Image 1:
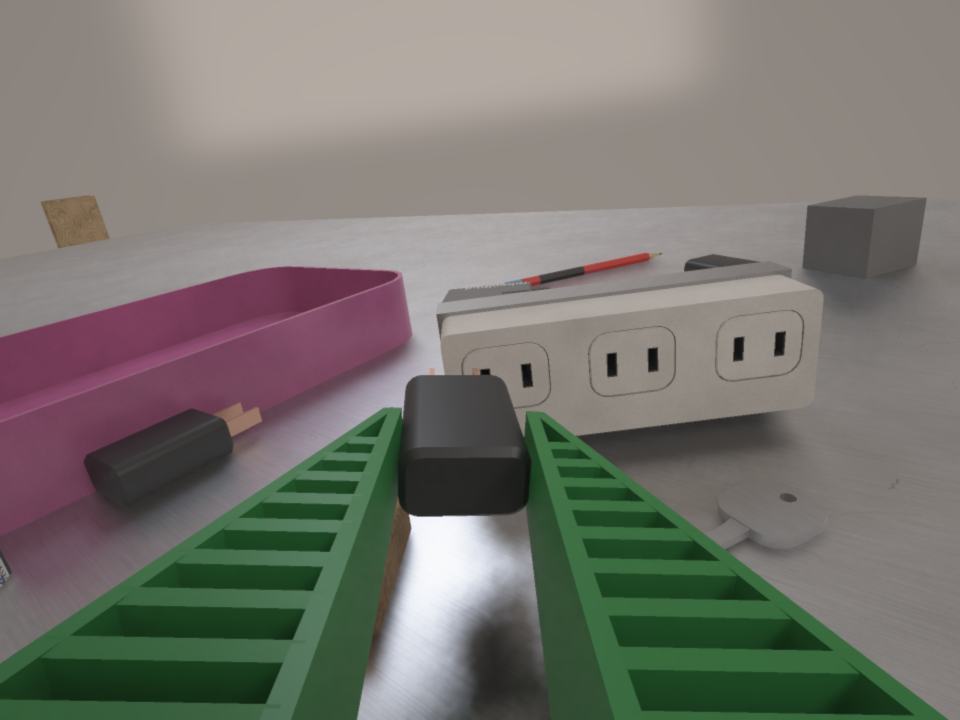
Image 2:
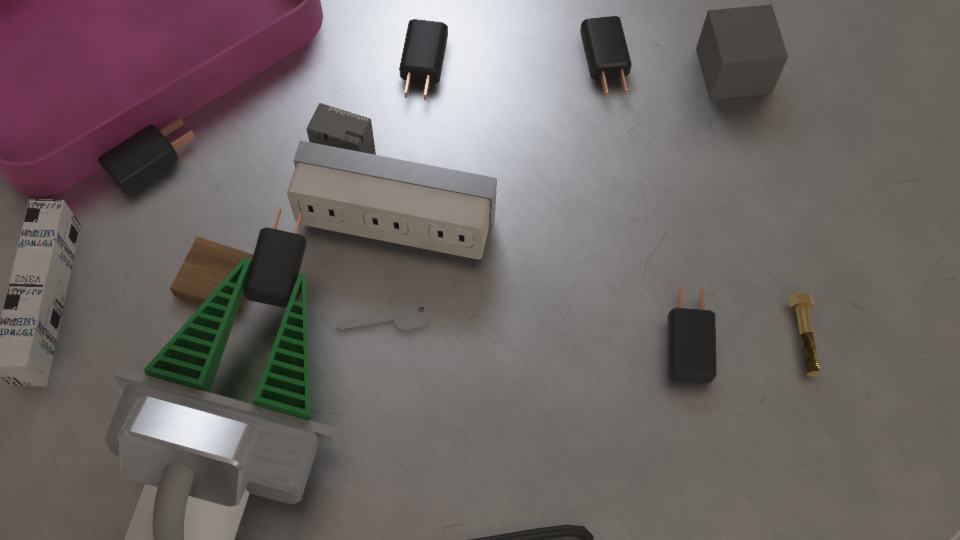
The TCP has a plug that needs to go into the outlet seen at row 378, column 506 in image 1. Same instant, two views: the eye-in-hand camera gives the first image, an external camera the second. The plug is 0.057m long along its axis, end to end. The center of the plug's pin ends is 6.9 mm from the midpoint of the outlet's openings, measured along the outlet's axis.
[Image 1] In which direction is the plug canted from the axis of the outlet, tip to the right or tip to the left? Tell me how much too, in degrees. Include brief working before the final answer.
Tip at (453, 377)
50 mm back along its center line: (463, 467)
If it were straight, that would be at (450, 468)
The difference has a component of 12.6 px to the right
At about 4.73 px/mm, that's 12.6 / 4.73 = 2.7 mm
Its back end leans asin(2.7 / 50) = 3° that way, so its tip points to the left
Answer: 3° left

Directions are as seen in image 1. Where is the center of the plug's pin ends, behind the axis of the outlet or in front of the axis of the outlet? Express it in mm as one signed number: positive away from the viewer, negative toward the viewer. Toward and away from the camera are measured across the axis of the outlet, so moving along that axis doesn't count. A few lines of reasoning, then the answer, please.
Image 1: tip at (453, 377), outlet at (506, 378)
Image 2: tip at (290, 211), outlet at (321, 210)
Let g be the gap along the axis, d the offset away from image 1's camera, and s the offset to the right in image 1
s ≈ -16.0 mm
In image 1 it looks -3.3 mm out along the axis: 0.39 g + 0.91 d + 0.11 s = -3.3
In image 2 it looks 5.7 mm out along the axis: 0.9 g + 0.43 d - 0.1 s = 5.7
Solving: g = 6.7 mm, d = -4.6 mm
Answer: -4.6

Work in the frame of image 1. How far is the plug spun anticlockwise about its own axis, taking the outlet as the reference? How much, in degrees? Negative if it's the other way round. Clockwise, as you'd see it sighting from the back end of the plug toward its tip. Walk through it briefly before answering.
Across its tip, its midline runs from (429, 377) to (477, 377)
Matched to the outlet, that would run from (429, 381) to (477, 374)
So it's rolled about 9° clockwise
Answer: -9

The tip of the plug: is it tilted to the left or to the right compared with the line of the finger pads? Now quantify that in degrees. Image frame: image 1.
4° left

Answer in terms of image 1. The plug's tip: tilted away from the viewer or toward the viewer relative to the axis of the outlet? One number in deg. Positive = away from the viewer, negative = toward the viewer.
0

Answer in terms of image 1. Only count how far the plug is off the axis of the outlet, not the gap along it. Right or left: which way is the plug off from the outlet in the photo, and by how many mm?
Left, 16.0 mm

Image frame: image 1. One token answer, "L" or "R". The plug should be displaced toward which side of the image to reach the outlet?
R

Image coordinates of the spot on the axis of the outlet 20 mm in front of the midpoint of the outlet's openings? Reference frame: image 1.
(512, 406)

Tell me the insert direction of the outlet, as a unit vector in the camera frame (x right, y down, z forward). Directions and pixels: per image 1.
[-0.03, -0.35, 0.94]

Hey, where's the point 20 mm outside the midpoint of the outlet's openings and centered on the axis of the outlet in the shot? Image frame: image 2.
(311, 240)

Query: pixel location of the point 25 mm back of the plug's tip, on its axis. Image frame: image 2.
(280, 249)

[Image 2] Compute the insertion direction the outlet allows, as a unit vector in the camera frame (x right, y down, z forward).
[0.21, -0.88, 0.42]

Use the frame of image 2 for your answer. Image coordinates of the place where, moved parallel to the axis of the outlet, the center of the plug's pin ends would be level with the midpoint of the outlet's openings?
(293, 201)

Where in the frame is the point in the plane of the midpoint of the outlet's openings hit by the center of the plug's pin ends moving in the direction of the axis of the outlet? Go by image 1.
(453, 368)
